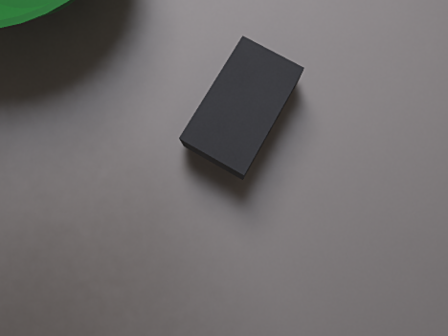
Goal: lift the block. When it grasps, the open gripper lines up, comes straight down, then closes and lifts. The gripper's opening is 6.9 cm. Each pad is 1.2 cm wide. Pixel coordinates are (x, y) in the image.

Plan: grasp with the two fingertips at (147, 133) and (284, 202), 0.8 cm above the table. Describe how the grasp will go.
It's held firmly, and lifts cleanly.
